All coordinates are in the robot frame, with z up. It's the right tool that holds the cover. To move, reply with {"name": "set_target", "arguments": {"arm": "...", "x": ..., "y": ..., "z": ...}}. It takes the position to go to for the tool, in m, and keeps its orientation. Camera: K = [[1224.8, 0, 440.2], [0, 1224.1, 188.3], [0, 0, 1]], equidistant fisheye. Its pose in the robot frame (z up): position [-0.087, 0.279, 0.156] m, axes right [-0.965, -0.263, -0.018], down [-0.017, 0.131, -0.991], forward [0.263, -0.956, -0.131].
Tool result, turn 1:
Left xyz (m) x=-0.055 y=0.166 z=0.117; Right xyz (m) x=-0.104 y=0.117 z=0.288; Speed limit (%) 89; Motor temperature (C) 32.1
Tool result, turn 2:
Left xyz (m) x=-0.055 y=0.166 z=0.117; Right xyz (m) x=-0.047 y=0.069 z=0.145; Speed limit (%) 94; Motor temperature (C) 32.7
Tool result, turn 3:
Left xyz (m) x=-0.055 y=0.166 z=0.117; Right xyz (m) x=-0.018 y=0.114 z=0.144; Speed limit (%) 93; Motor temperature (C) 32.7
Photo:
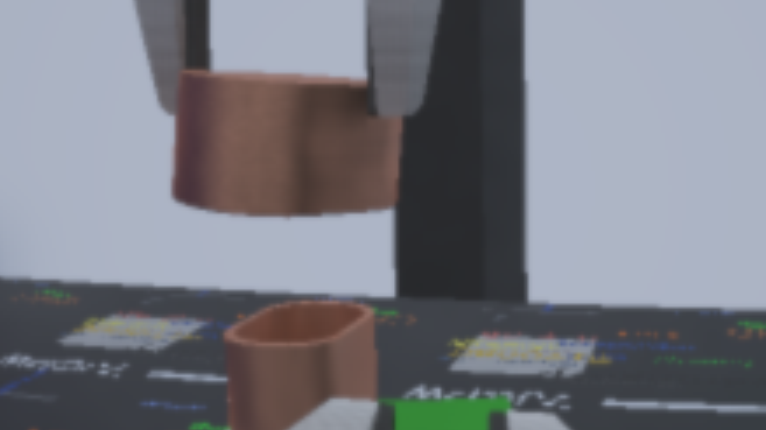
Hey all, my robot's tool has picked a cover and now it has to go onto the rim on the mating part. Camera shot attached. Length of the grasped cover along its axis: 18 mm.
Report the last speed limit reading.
93%
